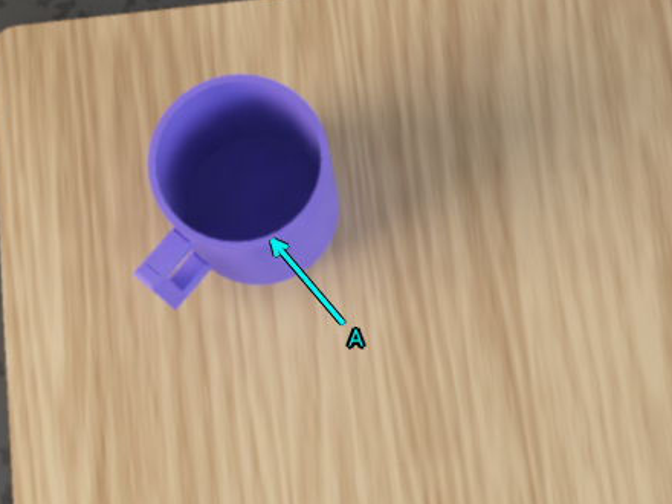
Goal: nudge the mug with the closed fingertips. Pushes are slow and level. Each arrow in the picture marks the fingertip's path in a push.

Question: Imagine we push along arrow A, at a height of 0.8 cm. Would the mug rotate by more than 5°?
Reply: No.
